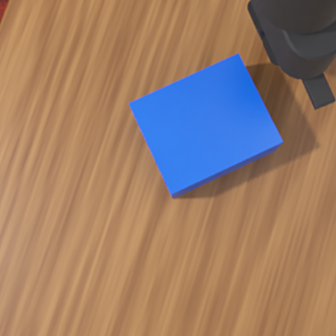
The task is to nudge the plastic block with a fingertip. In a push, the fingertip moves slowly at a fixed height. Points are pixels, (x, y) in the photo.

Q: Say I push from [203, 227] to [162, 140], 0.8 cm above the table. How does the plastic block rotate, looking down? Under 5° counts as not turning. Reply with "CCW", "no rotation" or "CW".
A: CW
